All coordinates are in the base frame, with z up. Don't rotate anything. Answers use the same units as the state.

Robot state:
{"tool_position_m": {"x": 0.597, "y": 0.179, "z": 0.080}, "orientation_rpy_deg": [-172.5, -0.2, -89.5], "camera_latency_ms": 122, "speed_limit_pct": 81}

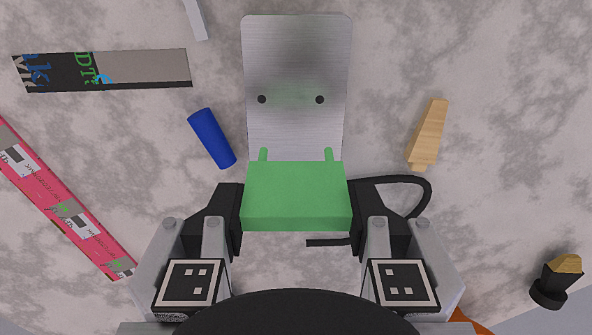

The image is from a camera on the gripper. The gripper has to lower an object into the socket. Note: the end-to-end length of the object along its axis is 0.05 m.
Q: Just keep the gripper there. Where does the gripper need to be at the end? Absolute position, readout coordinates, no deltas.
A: {"x": 0.597, "y": 0.179, "z": 0.080}
